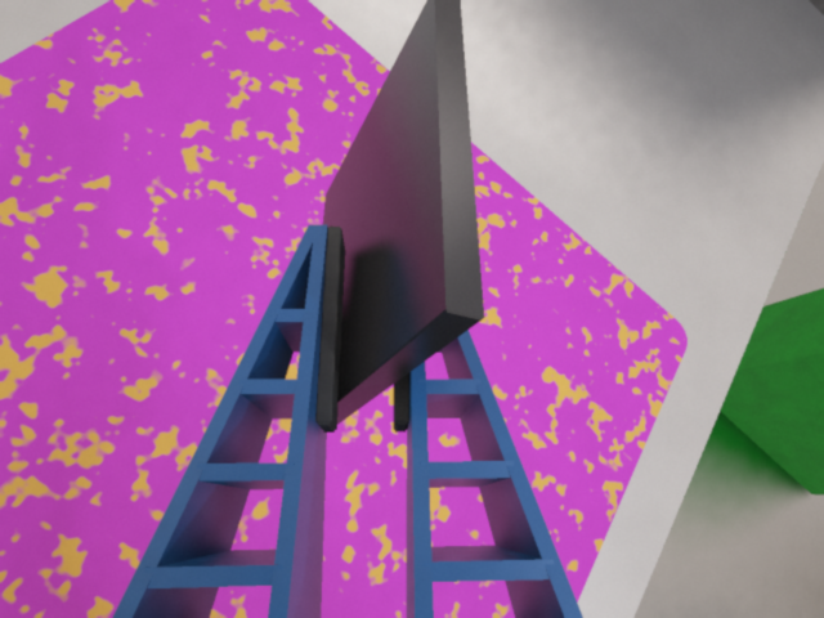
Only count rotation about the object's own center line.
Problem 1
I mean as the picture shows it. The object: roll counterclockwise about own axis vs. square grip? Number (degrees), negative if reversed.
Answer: -23.8
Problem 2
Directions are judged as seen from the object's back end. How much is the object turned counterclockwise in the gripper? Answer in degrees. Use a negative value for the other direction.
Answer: -23.8
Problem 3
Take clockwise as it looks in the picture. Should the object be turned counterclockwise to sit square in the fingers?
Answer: yes
